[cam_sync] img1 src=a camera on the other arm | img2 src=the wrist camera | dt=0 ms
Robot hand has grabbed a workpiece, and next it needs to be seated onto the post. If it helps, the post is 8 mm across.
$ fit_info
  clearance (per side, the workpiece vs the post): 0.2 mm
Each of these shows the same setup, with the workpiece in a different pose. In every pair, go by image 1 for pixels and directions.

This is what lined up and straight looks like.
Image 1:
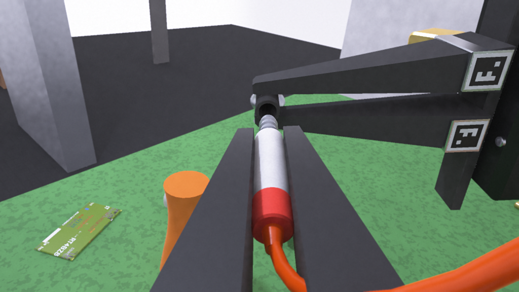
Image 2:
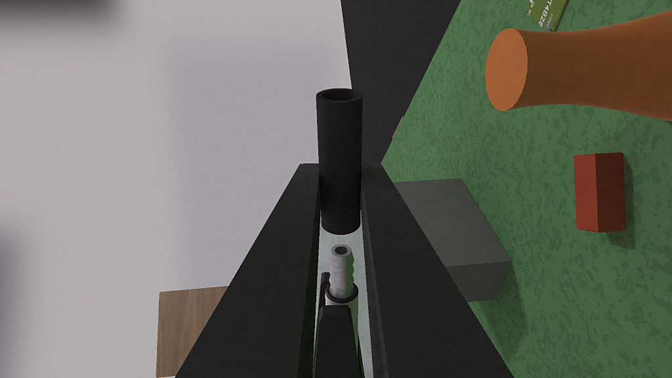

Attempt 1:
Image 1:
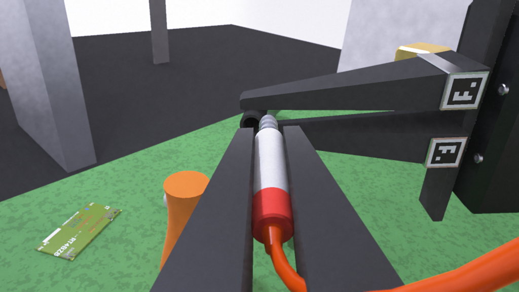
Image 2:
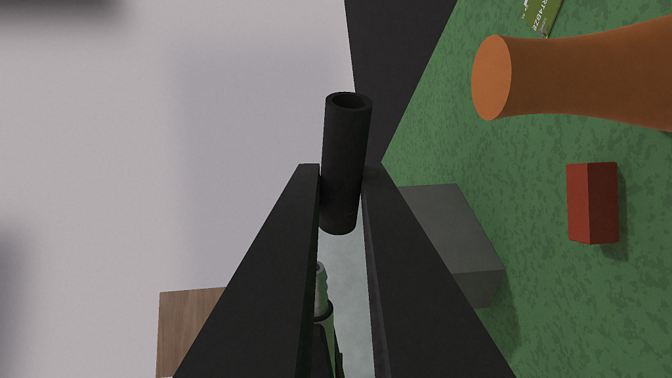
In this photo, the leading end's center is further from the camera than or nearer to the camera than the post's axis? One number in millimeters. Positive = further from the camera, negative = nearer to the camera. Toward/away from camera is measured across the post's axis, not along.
7.4
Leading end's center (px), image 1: (251, 125)
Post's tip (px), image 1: (268, 121)

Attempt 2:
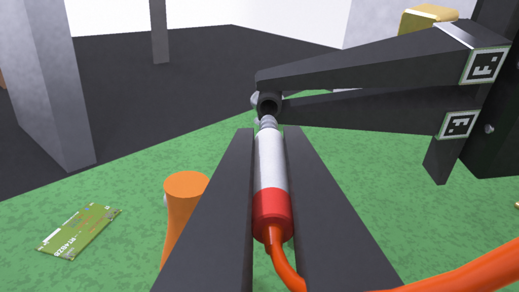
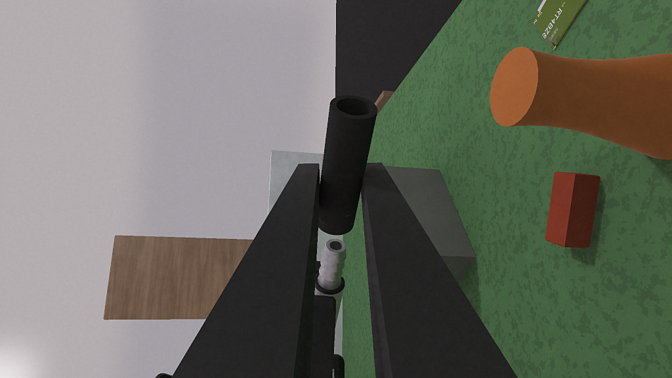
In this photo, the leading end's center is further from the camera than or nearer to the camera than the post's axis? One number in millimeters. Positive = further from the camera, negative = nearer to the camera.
-1.8
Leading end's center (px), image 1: (268, 108)
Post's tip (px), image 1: (268, 121)
